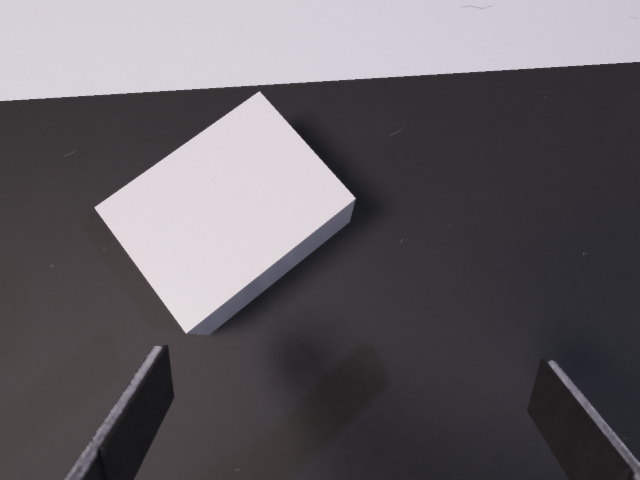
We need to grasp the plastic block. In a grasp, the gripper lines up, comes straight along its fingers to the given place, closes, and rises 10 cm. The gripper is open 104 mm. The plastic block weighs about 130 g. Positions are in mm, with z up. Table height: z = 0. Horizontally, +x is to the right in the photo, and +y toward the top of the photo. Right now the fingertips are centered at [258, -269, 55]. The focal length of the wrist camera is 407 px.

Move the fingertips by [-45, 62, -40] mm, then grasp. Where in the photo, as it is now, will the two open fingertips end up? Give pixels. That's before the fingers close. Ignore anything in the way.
[110, 210] and [358, 219]

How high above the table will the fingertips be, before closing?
15 mm

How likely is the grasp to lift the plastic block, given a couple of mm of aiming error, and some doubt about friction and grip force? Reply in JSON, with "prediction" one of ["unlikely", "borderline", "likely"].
{"prediction": "likely"}

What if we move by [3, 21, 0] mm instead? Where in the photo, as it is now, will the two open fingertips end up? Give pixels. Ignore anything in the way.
[186, 299] and [533, 312]

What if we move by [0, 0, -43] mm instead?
[210, 364] and [477, 374]

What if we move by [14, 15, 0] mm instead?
[224, 317] and [575, 330]

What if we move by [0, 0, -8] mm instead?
[181, 369] and [519, 382]

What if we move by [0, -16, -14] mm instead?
[183, 421] and [516, 433]
